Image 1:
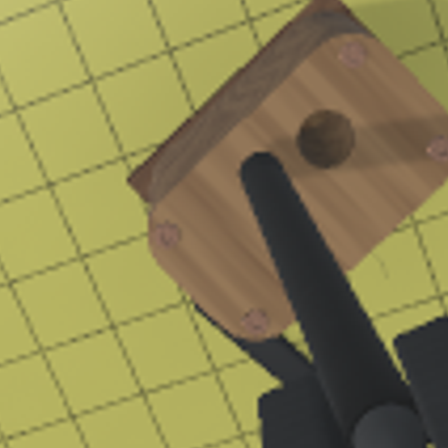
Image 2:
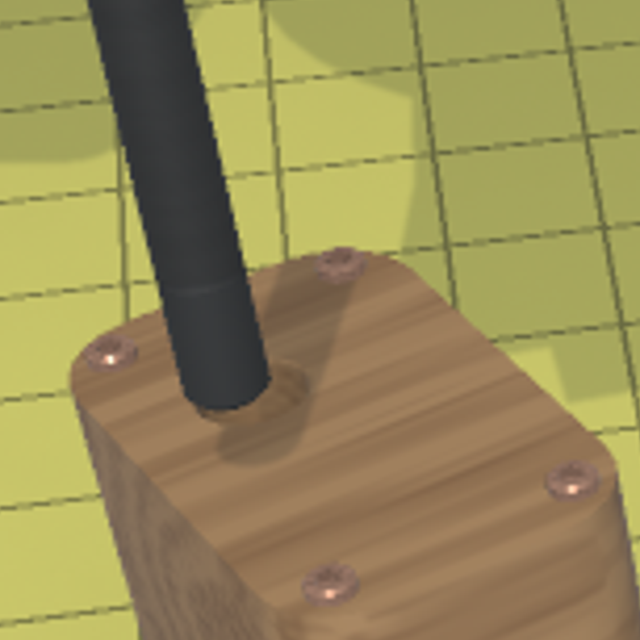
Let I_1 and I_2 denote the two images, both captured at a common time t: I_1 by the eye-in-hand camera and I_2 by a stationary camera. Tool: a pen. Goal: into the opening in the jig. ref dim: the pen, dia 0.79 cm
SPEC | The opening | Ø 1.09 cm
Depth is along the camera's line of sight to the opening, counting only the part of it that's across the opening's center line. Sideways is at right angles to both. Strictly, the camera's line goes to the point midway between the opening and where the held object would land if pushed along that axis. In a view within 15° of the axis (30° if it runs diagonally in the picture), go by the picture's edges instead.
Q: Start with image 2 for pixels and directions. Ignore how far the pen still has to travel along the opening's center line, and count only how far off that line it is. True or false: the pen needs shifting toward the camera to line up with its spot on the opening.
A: False
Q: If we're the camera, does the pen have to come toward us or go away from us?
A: away from us
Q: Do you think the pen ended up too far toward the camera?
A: Yes
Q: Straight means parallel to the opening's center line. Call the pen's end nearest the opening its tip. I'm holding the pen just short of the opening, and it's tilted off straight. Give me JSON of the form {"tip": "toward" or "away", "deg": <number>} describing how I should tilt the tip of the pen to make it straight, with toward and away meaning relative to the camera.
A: {"tip": "away", "deg": 2}
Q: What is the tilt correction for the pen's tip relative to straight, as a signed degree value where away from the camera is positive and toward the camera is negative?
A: +2°
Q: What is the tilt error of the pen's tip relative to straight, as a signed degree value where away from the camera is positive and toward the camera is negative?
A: -2°
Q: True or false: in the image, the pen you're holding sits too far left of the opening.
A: True
